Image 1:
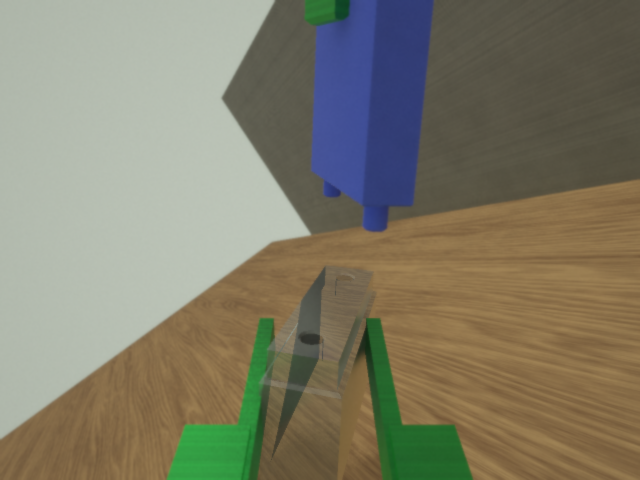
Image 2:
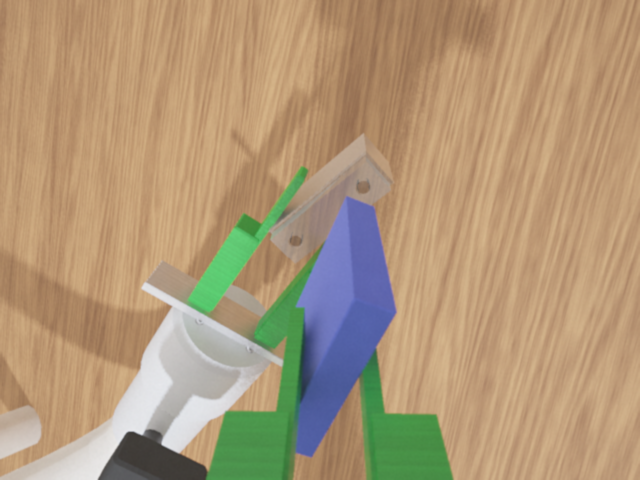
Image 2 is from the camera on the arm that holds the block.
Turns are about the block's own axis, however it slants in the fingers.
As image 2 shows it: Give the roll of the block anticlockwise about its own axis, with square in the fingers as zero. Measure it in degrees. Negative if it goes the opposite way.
-22

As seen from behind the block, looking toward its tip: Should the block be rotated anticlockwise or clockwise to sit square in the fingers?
Anticlockwise
